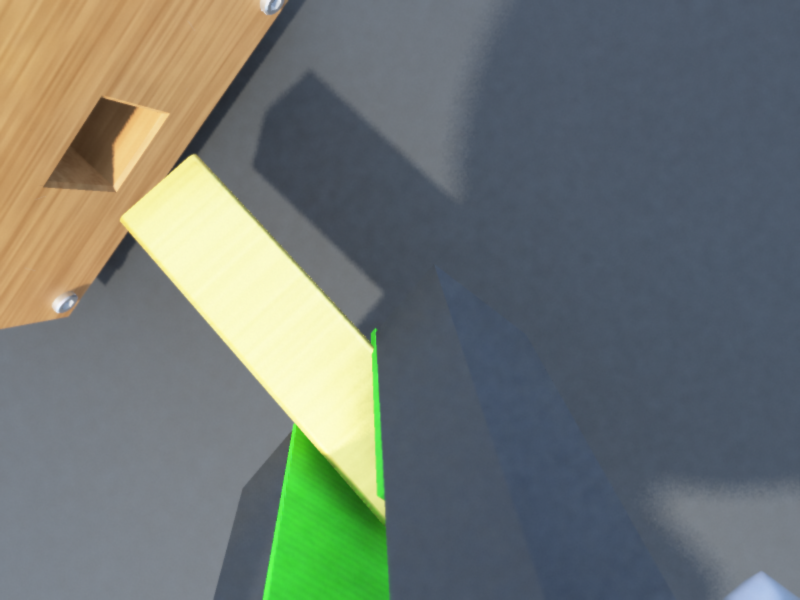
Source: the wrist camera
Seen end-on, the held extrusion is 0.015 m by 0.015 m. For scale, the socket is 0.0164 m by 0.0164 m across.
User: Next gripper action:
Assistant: Tilt the held extrusion's back end 5° up in the image and 3° away from the camera, pivoting on its leading end. Turn it 19° counterclockwise, as seen from its back end. Move the held extrusion 0.9 mm down in the image and 4.1 mm away from the camera. Then push it straight in.
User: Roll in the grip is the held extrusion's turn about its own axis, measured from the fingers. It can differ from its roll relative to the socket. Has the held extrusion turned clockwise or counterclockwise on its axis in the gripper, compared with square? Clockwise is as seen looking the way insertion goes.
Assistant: Clockwise
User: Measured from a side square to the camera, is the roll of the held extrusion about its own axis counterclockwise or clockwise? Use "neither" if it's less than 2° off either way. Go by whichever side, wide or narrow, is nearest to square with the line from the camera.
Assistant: Counterclockwise
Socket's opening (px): (109, 148)
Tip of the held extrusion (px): (176, 202)
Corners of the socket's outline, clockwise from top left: (102, 99), (165, 116), (115, 188), (48, 183)
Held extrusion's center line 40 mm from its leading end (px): (343, 388)
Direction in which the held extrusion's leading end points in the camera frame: [-0.68, -0.71, 0.19]
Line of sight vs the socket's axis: 59°
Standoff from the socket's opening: 16.9 mm
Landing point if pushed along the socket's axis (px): (103, 134)
